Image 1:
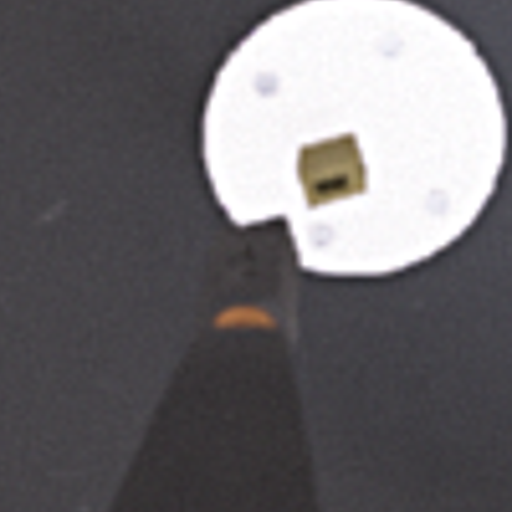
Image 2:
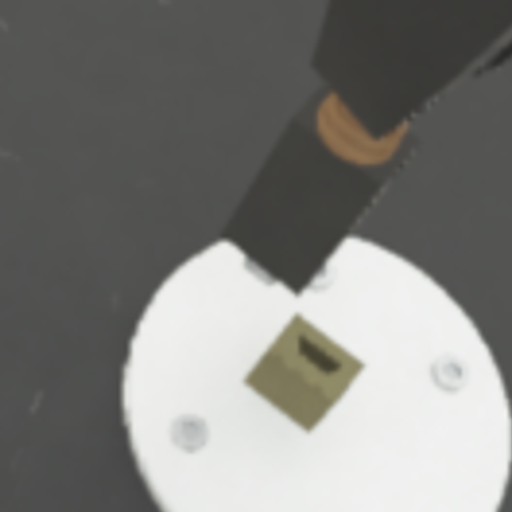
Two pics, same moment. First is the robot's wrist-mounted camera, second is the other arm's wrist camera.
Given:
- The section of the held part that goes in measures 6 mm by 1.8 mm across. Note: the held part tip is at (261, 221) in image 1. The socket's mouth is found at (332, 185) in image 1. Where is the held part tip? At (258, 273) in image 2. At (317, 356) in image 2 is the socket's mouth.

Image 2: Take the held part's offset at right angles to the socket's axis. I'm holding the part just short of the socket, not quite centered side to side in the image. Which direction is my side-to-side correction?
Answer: Rightward.

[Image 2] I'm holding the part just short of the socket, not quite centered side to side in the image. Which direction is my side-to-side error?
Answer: Leftward.
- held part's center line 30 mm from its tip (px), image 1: (249, 301)
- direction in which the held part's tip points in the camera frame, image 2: [-0.07, 0.48, 0.88]

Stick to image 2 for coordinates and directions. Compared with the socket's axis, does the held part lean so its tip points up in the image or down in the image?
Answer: down

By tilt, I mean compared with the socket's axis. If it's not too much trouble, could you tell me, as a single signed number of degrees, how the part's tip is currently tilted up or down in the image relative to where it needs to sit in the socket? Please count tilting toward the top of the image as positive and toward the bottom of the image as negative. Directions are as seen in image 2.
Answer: -1.7°
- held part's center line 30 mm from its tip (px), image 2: (329, 169)
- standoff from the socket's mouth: 8 mm

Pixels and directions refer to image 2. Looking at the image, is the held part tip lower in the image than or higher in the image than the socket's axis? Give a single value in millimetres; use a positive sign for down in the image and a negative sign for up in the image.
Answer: -9

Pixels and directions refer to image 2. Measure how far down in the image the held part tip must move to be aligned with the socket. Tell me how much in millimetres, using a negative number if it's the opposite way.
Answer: 9
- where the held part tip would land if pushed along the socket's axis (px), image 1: (263, 202)
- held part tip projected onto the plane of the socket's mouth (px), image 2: (243, 295)

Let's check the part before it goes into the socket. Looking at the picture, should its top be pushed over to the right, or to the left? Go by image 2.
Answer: Left
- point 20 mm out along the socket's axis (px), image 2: (363, 303)
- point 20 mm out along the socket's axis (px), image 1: (333, 235)

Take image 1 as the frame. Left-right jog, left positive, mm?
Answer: -12 mm
